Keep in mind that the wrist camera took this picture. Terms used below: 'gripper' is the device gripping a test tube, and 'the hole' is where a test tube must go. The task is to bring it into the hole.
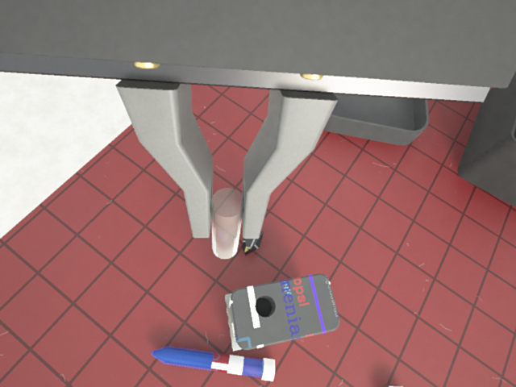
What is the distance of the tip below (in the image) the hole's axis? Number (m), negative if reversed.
-0.0176

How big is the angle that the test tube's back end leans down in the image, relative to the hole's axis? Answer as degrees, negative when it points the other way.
-7.2

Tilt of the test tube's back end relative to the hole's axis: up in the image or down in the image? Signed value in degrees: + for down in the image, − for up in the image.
-7.2

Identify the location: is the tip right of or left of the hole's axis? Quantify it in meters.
Left, 0.0257 m

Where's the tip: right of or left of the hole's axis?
Left

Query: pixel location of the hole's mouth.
(265, 306)

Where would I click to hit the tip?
(225, 247)

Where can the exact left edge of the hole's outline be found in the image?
(254, 306)

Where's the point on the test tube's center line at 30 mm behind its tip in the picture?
(226, 215)

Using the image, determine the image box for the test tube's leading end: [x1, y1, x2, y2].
[213, 237, 236, 258]

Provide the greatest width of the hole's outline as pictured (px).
22 px

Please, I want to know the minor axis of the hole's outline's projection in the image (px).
21 px

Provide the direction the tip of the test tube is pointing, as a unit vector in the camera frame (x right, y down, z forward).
[-0.12, 0.51, 0.85]

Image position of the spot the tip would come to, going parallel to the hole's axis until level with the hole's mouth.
(224, 276)
